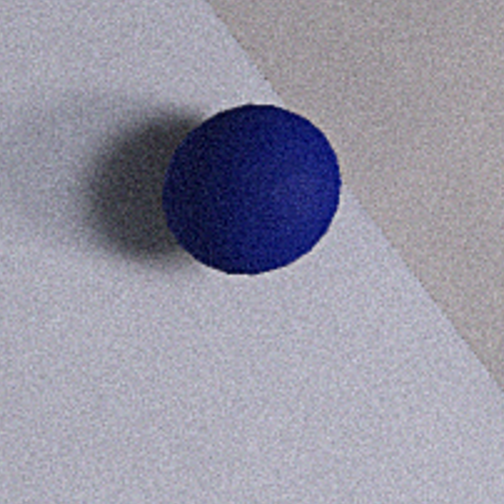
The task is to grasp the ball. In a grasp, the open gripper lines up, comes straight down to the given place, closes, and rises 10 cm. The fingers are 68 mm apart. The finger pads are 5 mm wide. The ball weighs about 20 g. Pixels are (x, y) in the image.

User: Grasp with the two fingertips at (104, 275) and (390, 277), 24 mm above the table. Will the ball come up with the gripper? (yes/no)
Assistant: no
